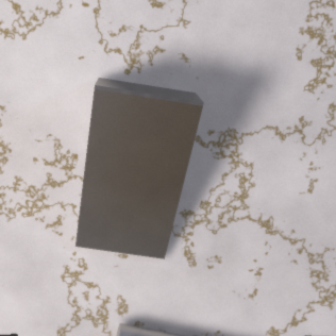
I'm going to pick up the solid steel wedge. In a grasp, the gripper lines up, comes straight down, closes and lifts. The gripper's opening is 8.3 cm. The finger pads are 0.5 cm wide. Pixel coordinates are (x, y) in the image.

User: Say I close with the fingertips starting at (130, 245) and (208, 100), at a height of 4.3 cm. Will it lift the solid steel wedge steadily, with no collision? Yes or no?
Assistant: No
